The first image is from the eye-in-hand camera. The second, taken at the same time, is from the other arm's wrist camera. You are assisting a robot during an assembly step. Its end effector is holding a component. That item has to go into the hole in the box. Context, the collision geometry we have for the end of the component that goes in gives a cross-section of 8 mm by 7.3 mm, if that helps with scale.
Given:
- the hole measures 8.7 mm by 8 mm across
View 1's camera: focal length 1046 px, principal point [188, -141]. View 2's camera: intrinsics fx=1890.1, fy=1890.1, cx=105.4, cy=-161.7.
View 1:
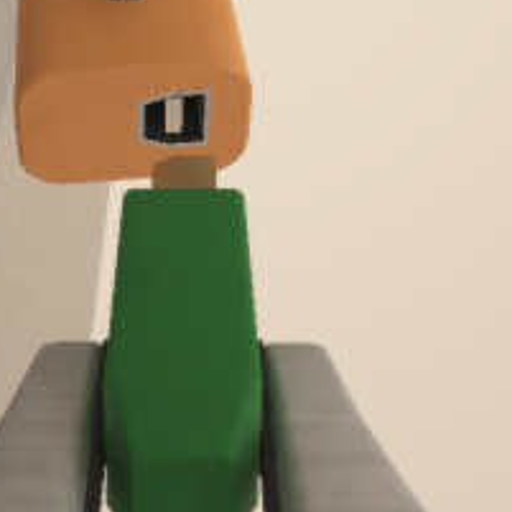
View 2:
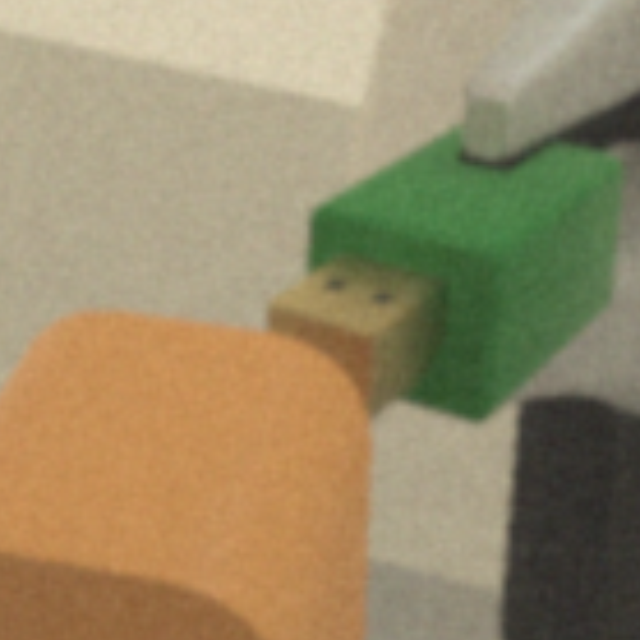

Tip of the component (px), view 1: [183, 183]
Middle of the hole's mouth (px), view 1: [174, 119]
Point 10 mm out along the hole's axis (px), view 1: [182, 179]
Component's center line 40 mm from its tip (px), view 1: [182, 457]
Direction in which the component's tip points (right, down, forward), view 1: [0.00, -0.26, 0.97]
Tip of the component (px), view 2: [317, 371]
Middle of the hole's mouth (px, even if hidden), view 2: [207, 478]
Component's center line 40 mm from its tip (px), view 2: [536, 209]
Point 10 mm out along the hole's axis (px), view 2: [242, 390]
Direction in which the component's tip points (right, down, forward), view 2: [-0.55, 0.10, -0.83]
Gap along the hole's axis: 14.2 mm
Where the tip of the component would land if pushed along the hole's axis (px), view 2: [275, 495]
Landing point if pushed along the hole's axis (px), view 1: [171, 97]

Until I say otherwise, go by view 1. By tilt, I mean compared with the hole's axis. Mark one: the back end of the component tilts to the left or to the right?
left

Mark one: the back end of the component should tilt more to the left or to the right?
right

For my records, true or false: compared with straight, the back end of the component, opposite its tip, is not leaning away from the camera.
True

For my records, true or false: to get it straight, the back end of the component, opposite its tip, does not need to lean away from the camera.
False

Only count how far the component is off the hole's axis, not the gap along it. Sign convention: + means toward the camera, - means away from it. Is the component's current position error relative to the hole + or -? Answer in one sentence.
The error is +.

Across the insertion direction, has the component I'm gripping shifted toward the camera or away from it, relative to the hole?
It has shifted toward the camera.

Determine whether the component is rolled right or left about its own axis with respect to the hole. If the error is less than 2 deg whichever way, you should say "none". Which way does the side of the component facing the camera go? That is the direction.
none

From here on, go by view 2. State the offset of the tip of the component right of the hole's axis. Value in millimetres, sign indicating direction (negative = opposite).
4.0
